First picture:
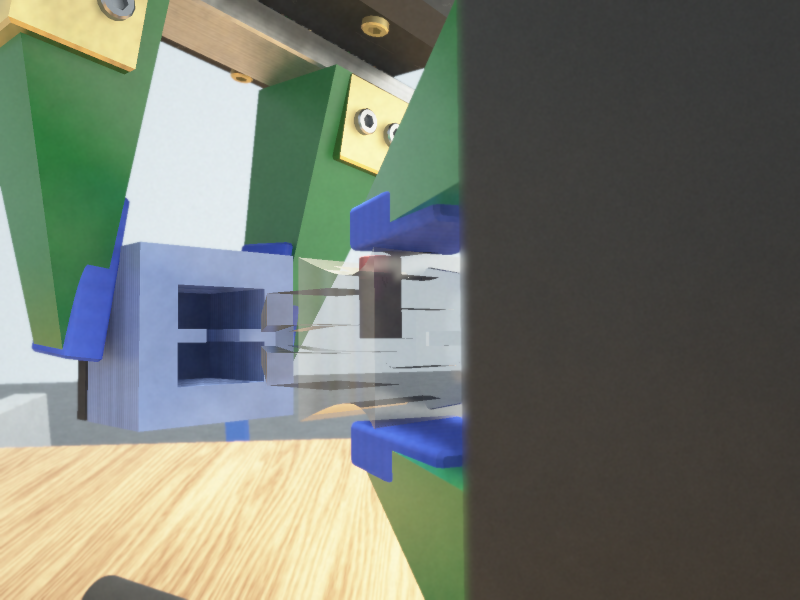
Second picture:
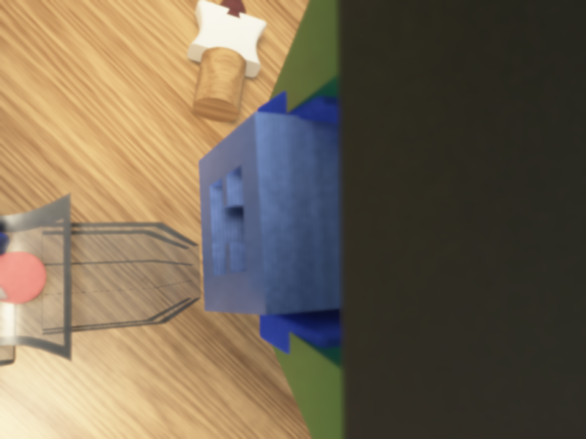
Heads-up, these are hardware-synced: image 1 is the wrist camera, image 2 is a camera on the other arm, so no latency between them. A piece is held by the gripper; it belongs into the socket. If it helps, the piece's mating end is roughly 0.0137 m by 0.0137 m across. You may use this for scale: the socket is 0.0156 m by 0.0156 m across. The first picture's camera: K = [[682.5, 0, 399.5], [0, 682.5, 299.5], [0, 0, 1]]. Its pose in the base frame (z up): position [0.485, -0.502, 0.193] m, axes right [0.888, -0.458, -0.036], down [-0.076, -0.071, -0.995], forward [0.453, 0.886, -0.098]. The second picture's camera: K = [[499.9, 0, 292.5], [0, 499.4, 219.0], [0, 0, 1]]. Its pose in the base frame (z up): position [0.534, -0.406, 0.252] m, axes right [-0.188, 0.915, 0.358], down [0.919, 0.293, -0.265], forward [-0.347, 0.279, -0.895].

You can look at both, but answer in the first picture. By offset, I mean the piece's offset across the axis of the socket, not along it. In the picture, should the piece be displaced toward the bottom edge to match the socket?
No
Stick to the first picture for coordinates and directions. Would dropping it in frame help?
No
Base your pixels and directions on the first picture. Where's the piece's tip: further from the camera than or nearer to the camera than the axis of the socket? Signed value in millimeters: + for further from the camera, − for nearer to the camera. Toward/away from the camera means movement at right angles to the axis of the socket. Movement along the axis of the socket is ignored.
7
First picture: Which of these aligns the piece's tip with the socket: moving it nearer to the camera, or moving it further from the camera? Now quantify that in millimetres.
7 mm nearer
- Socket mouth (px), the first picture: [223, 335]
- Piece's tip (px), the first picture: [281, 338]
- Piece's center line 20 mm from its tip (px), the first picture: [365, 338]
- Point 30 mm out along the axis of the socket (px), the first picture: [347, 334]
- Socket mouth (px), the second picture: [226, 224]
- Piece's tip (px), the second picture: [192, 272]
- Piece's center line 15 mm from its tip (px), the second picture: [87, 277]
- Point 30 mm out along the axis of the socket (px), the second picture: [9, 225]
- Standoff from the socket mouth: 6 mm
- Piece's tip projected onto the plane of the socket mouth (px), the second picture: [227, 270]
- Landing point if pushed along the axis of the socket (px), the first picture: [261, 338]
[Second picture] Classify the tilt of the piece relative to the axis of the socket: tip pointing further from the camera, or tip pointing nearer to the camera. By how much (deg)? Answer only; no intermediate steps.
0°
